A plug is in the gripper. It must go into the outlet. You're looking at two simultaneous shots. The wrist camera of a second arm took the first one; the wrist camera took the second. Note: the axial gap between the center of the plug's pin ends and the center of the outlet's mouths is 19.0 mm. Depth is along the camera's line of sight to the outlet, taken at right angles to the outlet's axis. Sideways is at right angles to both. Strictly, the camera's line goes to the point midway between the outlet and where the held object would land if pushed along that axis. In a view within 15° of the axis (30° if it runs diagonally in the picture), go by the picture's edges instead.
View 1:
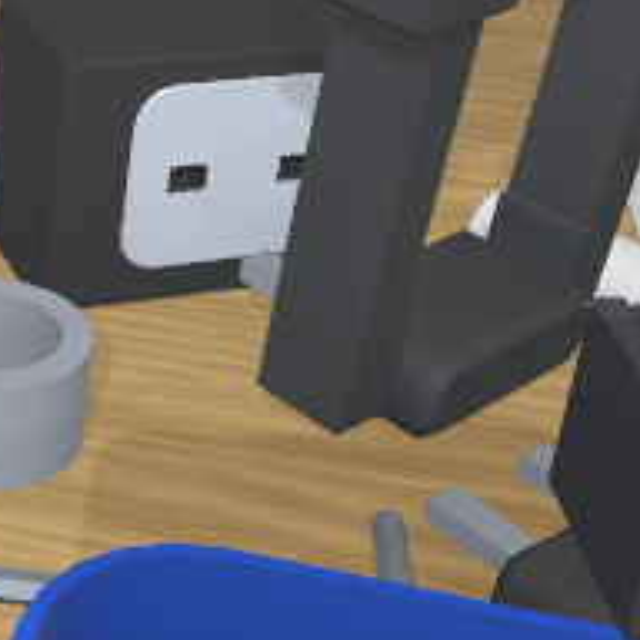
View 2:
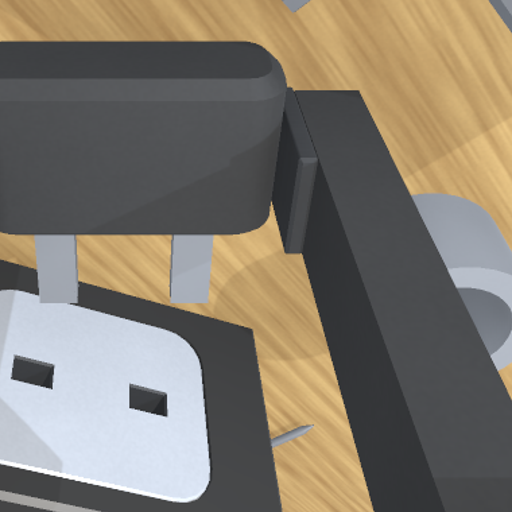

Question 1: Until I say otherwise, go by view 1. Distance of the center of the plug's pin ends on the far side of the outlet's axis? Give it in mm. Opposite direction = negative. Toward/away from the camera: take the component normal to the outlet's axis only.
4.2
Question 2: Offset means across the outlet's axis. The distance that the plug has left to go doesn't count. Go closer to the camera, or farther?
Closer.
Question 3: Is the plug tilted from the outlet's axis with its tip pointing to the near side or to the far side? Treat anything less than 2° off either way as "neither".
near side
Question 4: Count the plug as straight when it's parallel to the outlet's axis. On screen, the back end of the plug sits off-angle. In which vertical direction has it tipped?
Up
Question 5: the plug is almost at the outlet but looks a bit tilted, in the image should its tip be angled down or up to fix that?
its tip should be angled up.
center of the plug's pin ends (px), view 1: [293, 244]
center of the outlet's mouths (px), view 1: [242, 172]
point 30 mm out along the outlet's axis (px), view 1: [323, 250]
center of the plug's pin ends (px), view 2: [123, 296]
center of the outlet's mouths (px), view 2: [91, 386]
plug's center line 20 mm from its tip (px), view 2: [123, 204]
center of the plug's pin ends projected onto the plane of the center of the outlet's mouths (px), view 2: [86, 362]
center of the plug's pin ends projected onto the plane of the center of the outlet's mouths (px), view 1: [245, 195]
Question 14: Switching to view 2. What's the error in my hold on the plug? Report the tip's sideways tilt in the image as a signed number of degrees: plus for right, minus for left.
20°
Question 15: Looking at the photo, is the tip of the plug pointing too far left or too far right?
It's pointing too far right.
